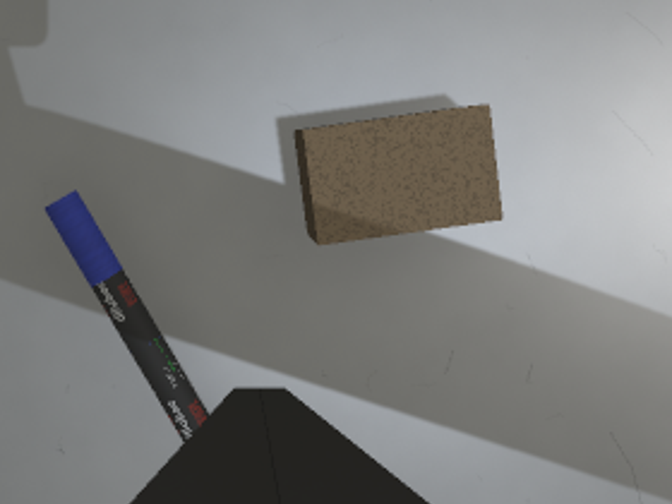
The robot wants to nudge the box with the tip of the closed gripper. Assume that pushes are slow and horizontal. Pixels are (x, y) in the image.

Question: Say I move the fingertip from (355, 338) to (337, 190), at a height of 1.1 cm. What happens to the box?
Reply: It slides, and turns clockwise by about 25° (seen from above).
